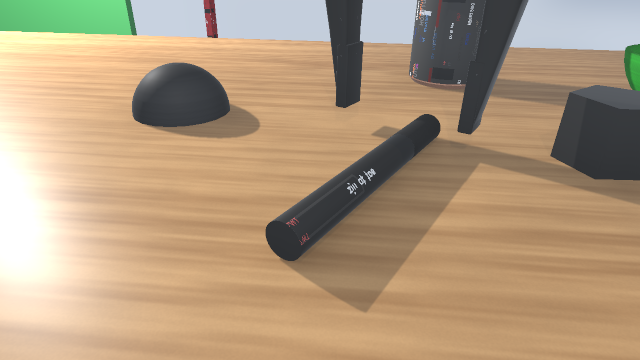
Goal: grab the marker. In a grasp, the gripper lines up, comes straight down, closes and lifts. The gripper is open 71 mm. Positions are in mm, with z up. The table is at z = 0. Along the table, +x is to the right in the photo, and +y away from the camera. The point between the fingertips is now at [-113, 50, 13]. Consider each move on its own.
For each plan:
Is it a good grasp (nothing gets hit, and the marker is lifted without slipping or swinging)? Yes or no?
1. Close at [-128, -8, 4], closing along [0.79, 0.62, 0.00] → No
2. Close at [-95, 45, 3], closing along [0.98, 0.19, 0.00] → No
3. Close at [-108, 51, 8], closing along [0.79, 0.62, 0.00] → No
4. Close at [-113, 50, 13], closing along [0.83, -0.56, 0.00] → No
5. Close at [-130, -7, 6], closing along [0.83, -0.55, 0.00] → Yes
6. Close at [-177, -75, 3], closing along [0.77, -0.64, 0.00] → Yes
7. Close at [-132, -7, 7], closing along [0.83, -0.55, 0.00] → Yes
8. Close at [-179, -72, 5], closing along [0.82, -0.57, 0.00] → Yes
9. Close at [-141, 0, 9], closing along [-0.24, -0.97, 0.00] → No
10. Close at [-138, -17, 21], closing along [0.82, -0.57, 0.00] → No
